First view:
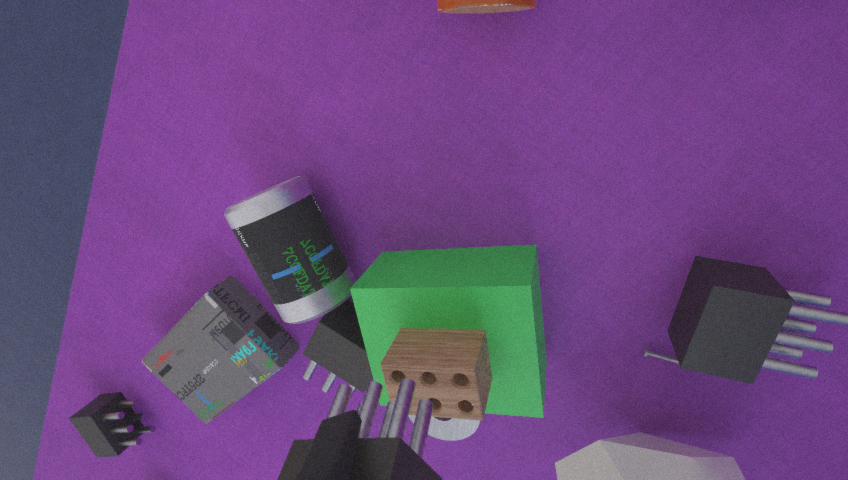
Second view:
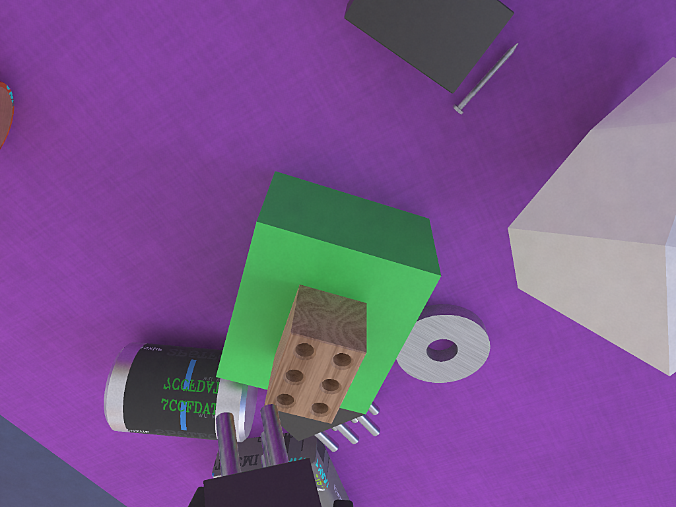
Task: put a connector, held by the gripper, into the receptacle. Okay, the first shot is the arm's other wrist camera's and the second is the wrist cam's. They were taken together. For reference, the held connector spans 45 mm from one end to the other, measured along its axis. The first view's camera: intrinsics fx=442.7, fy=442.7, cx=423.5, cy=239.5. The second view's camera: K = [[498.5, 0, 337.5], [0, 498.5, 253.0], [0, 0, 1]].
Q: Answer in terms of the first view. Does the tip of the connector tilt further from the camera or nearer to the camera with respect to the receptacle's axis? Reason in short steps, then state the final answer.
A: If it were straight, the connector would be seen about 48° from end-on
It's seen about 64° from end-on
Its rear end leans 64 - 48 = 16° further from the camera, so its tip points nearer to the camera
=> nearer

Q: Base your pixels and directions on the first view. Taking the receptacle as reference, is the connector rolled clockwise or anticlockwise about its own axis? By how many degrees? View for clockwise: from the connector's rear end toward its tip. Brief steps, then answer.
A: Across its tip, its midline runs from [351, 397] to [422, 392]
Matched to the receptacle, that would run from [347, 393] to [425, 397]
So it's rolled about 13° anticlockwise
=> 13 deg anticlockwise

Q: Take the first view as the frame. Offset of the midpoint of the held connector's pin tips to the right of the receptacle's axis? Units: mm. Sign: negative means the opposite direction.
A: -13.9

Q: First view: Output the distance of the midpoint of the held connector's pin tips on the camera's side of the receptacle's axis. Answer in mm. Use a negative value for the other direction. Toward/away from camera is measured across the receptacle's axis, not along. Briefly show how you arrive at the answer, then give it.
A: The first view: tip at [385, 395], receptacle at [431, 392]
The second view: tip at [247, 438], receptacle at [312, 382]
Let g be the gap along the axis, d the offset away from the first view's camera, and s the offset to the right in the first view
s ≈ -13.9 mm
In the first view it looks 6.3 mm out along the axis: 0.71 g + 0.71 d + 0.04 s = 6.3
In the second view it looks -16.6 mm across the axis (right is positive): 0.76 d + 0.65 s = -16.6
Solving: g = 19.6 mm, d = -10.0 mm
=> 10.0

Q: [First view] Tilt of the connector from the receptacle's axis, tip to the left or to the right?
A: left

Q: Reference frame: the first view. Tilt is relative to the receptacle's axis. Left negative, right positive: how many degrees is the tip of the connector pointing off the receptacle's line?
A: -10°

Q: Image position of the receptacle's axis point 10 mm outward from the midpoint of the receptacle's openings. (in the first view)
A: [423, 412]

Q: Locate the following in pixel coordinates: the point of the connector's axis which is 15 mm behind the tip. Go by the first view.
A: [372, 441]

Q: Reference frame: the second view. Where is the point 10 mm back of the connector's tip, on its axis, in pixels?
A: [252, 470]

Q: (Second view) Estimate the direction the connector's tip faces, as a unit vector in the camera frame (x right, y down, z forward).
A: [-0.27, -0.61, 0.75]

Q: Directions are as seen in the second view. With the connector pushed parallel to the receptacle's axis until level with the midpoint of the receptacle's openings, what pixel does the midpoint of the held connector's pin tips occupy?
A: [260, 384]

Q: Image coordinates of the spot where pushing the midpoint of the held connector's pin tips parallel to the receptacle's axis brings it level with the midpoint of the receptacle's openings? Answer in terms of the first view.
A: [404, 357]

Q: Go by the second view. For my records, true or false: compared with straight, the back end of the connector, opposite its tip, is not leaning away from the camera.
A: False

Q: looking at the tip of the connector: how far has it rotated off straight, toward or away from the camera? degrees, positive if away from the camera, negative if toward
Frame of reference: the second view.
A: -2°
